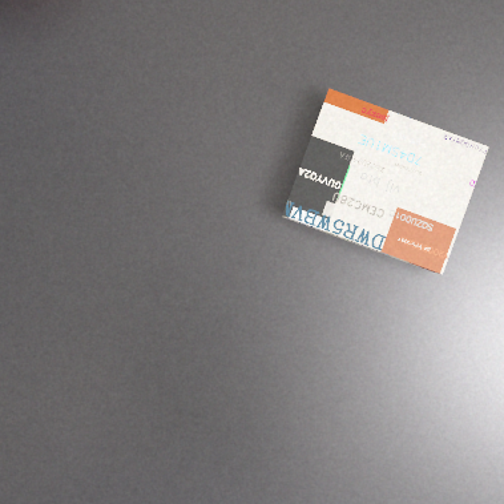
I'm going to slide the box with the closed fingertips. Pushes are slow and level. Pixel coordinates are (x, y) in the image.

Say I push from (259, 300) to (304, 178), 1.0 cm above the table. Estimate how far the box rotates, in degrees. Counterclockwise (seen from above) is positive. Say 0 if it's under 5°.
-29
